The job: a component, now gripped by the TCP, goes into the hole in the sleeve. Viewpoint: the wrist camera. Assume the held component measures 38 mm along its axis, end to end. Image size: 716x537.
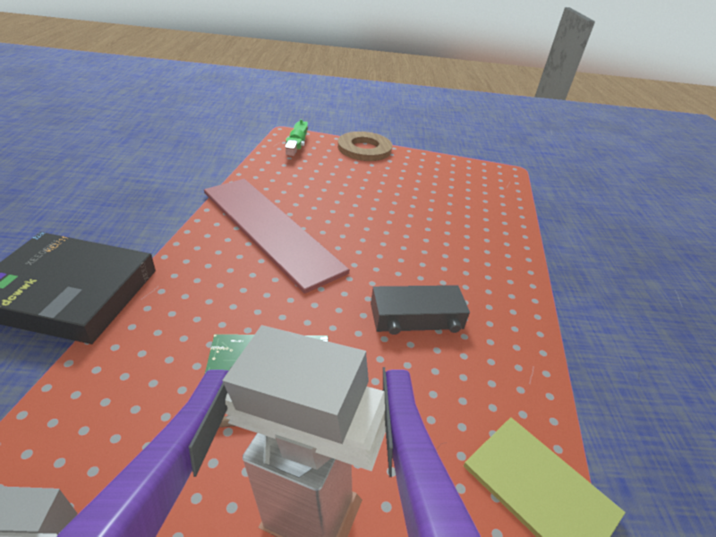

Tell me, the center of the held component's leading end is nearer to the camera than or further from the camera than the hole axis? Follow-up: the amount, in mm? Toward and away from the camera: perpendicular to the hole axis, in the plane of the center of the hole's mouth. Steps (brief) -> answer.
Tip at (313, 436), hole at (297, 440)
Gap along the axis ≈ 4.6 mm
Pushed straight in, it lands at (314, 444)
Its miss has a component of 6.6 px nearer to the camera
Scale that way ≈ 2.61 px/mm
Offset = 6.6 / 2.61 = 2.5 mm
Answer: nearer, 2.5 mm
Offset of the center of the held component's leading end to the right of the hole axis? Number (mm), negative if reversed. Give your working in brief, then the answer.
Tip at (313, 436), hole at (297, 440)
Gap along the axis ≈ 4.6 mm
Pushed straight in, it lands at (314, 444)
Its miss has a component of 16.3 px to the right
Scale that way ≈ 2.95 px/mm
Offset = 16.3 / 2.95 = 5.5 mm
Answer: 5.5
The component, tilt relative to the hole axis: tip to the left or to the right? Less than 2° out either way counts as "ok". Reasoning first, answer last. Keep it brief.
Tip at (313, 436)
30 mm back along its center line: (300, 383)
If it were straight, that would be at (306, 378)
The difference has a component of 7.5 px to the left
At about 3.45 px/mm, that's 7.5 / 3.45 = 2.2 mm
Its rear end leans asin(2.2 / 30) = 4° that way, so its tip points to the right
Answer: right
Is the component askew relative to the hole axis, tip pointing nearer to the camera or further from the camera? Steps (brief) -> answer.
Tip at (313, 436)
30 mm back along its center line: (300, 383)
If it were straight, that would be at (306, 378)
The difference has a component of 3.1 px nearer to the camera
At about 2.69 px/mm, that's 3.1 / 2.69 = 1.2 mm
Its rear end leans asin(1.2 / 30) = 2° that way, so its tip points further from the camera
Answer: further
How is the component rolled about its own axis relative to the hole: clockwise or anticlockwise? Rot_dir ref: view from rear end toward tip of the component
anticlockwise
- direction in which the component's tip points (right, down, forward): [0.07, 0.75, 0.65]
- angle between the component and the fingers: 68°
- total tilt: 5°
